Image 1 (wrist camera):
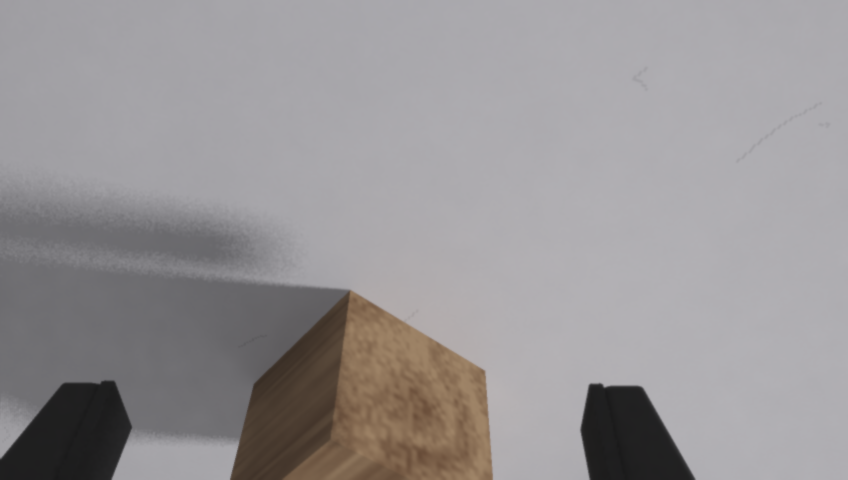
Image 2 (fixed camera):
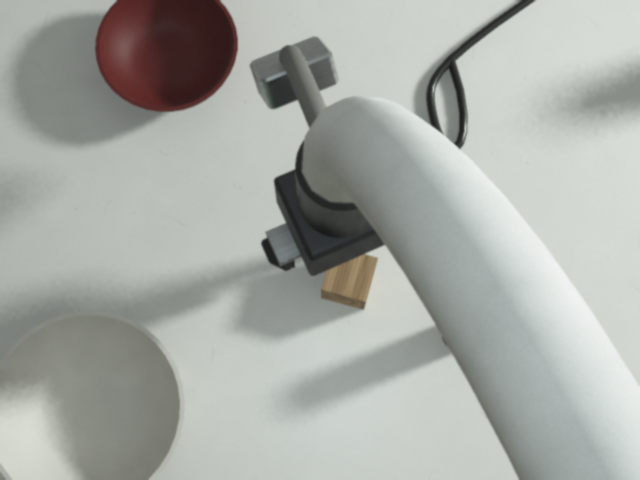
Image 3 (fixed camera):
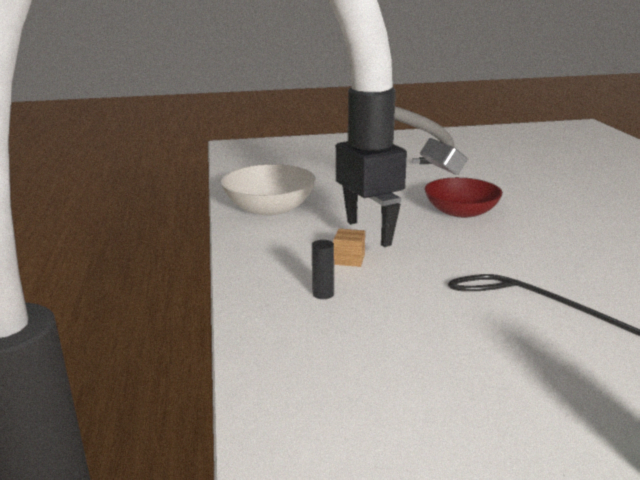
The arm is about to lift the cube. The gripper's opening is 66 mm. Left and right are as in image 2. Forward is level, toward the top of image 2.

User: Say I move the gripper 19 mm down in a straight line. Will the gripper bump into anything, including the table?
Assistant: No.
